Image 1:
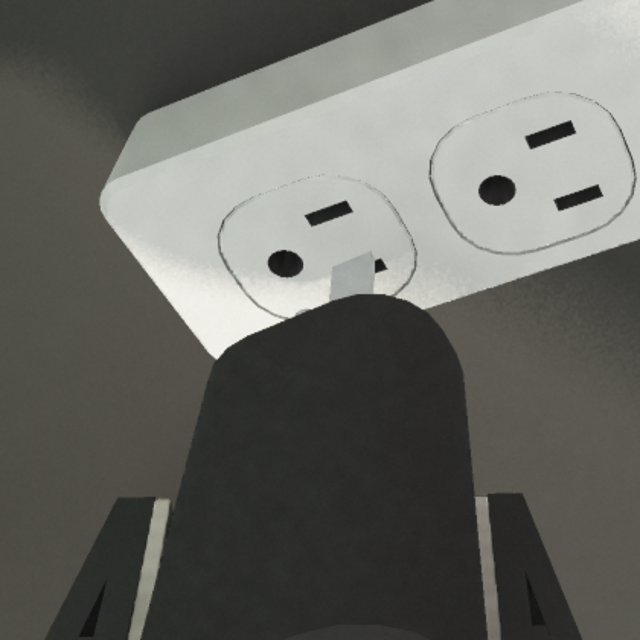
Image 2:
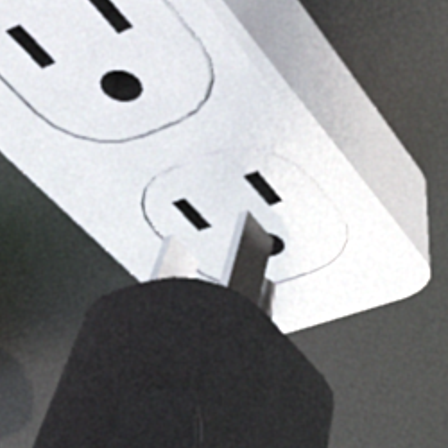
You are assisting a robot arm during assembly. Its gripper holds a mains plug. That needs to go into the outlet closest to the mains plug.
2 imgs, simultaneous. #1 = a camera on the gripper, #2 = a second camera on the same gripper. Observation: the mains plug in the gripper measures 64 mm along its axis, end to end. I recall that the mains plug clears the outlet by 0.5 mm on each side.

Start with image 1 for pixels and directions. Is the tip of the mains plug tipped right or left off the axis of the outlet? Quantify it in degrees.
Left, 1 degree
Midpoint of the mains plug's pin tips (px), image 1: (342, 305)
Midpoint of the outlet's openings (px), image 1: (318, 252)
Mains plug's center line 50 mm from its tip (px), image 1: (317, 609)
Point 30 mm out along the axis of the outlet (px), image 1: (294, 400)
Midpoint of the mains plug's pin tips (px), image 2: (239, 259)
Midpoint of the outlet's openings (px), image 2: (245, 222)
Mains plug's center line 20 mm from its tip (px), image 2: (206, 384)
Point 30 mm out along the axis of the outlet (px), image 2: (221, 402)
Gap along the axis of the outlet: 10.9 mm
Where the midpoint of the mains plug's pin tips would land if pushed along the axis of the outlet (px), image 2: (247, 200)
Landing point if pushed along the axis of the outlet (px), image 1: (348, 257)
